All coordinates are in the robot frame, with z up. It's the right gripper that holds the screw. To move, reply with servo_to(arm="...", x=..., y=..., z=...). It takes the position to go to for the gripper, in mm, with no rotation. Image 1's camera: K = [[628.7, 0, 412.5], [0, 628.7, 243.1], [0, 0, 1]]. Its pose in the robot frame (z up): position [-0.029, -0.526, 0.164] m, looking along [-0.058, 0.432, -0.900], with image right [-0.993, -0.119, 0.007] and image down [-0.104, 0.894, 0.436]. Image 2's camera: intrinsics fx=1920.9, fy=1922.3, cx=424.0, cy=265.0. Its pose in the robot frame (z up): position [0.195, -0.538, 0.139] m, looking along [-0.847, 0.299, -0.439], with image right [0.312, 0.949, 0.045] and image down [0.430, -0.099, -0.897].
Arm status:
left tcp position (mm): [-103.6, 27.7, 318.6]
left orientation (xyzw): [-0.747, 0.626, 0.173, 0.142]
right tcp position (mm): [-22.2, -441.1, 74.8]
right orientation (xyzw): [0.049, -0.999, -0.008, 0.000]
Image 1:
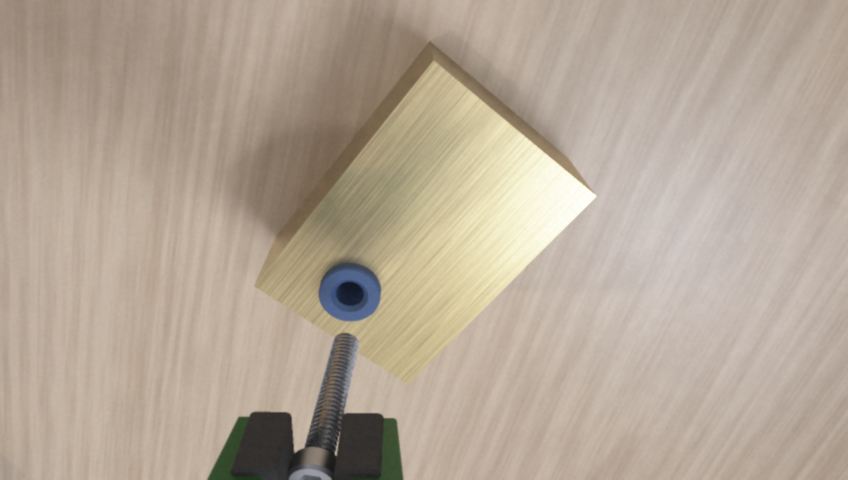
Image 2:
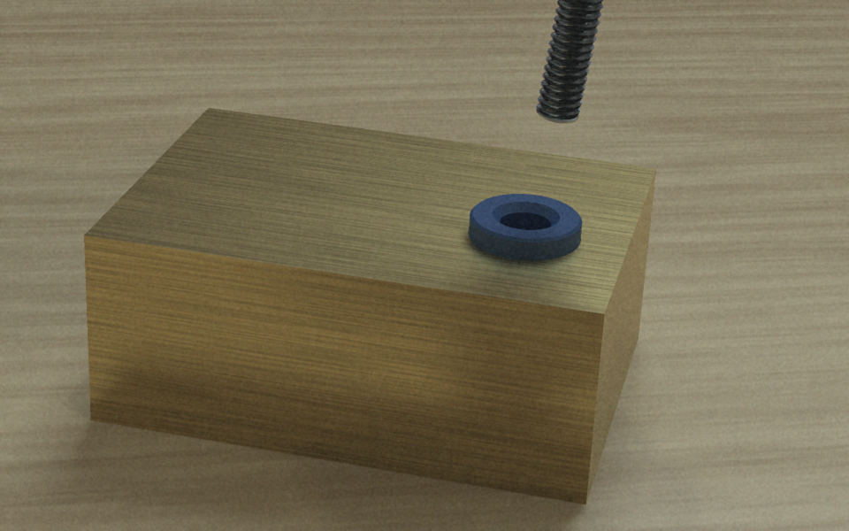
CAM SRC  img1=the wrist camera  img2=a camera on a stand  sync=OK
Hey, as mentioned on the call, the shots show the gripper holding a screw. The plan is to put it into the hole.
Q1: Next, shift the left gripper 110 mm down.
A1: servo_to(arm="left", x=-103.6, y=27.7, z=208.6)

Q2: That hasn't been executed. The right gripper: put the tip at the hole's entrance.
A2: servo_to(arm="right", x=-21.4, y=-444.8, z=60.8)
